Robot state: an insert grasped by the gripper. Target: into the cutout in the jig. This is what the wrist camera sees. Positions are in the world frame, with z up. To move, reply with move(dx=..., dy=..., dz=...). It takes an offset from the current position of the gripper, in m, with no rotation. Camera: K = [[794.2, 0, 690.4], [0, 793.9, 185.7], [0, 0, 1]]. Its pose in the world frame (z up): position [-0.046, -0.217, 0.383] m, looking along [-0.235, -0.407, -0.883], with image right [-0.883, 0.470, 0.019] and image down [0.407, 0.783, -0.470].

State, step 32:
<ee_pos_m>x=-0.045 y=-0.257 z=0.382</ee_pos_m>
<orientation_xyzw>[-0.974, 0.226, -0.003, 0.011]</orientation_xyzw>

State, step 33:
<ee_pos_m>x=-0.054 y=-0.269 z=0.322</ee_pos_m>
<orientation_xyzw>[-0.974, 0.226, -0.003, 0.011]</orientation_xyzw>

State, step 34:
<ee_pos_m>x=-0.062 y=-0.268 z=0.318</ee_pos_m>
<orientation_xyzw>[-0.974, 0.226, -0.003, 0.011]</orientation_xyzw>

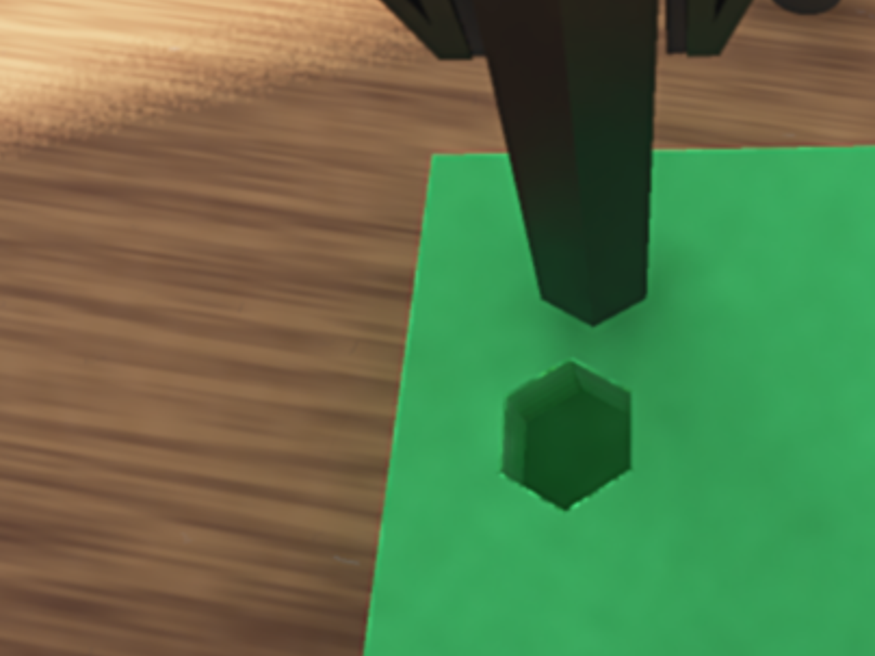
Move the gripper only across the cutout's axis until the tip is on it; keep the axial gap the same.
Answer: move(dx=0.014, dy=0.020, dz=0.000)
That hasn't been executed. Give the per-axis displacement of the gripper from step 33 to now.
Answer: x=-0.008 y=0.001 z=-0.004
